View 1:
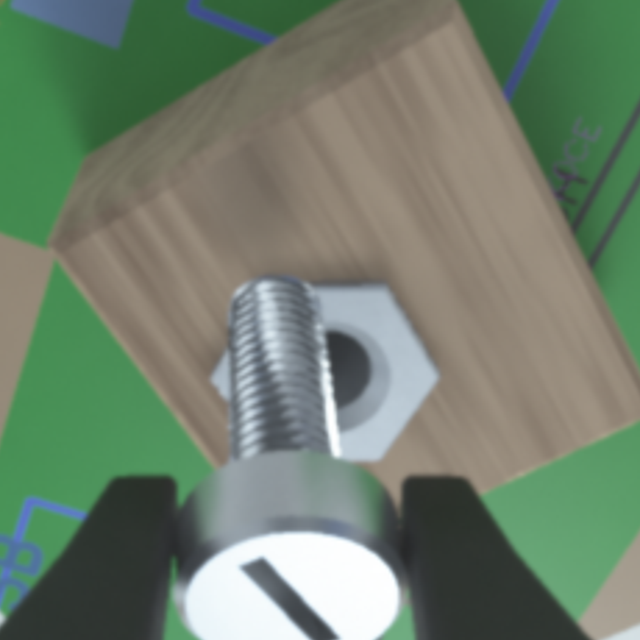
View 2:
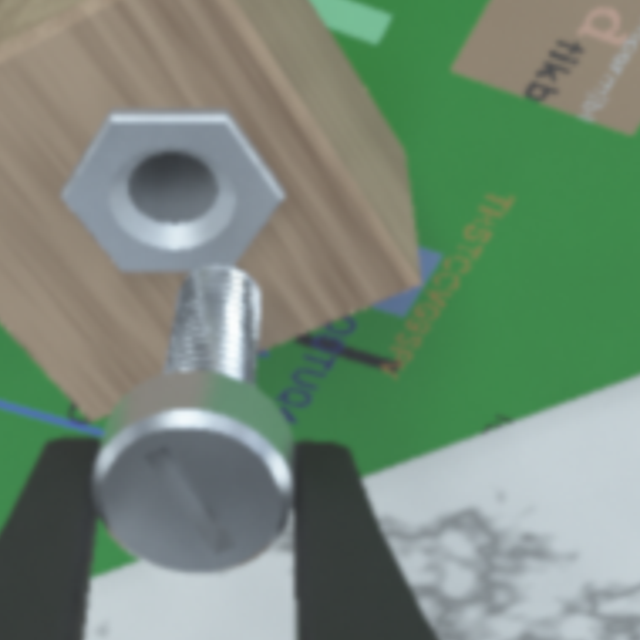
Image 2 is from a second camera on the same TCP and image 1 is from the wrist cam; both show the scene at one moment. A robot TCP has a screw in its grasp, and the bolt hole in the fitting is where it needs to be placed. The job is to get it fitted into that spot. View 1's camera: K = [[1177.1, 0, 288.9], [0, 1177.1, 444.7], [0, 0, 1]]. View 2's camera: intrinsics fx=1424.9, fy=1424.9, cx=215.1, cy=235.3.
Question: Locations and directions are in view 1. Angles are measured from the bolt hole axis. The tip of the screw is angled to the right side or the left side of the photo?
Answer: It is angled to the left side.
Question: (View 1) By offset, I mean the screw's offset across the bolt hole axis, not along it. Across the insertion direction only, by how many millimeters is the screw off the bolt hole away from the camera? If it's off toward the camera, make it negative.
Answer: -11 mm
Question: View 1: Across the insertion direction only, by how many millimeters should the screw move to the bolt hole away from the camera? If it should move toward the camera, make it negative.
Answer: +11 mm
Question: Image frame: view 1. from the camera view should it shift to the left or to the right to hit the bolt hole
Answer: to the right
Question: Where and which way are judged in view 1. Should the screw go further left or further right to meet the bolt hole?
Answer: right
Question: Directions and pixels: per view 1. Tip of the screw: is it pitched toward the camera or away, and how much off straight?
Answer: Toward, 12°
